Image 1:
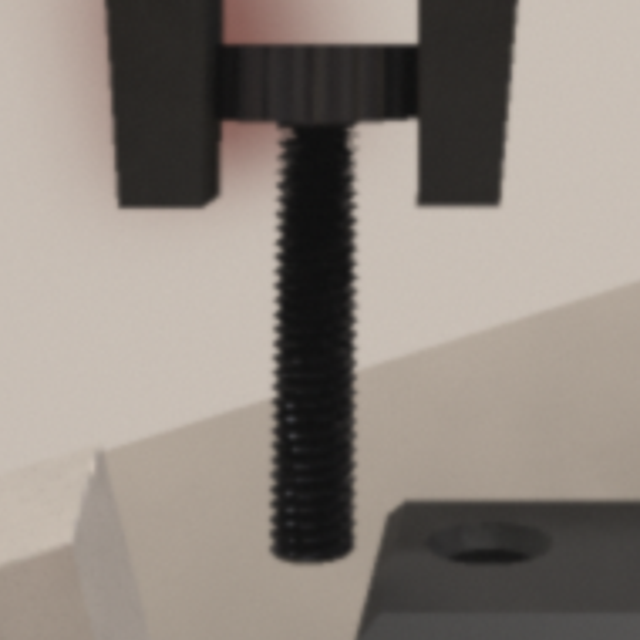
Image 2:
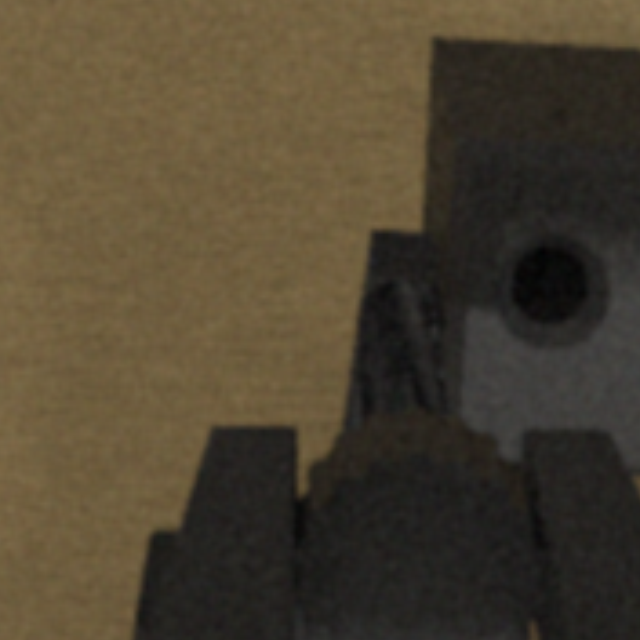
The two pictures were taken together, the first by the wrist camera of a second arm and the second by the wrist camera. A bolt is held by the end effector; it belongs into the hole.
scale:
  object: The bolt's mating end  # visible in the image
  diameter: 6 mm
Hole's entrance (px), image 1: (489, 542)
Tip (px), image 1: (312, 551)
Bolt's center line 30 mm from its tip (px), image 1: (317, 109)
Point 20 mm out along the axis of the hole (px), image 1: (489, 252)
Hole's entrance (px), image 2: (552, 292)
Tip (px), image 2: (395, 312)
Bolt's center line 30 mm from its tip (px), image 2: (415, 532)
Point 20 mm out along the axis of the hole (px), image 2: (594, 421)
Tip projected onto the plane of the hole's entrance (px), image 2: (395, 311)
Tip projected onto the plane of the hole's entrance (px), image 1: (312, 553)
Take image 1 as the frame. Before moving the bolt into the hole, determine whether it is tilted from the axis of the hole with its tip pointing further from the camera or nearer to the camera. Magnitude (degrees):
0°
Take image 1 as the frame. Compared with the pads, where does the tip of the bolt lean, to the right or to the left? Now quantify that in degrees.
0°
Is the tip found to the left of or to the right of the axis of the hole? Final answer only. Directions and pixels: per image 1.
Left
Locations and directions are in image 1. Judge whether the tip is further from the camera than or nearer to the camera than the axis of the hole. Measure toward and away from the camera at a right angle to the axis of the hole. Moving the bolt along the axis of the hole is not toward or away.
Nearer
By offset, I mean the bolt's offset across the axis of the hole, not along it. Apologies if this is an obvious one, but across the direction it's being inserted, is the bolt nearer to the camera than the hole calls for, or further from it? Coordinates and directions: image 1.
nearer
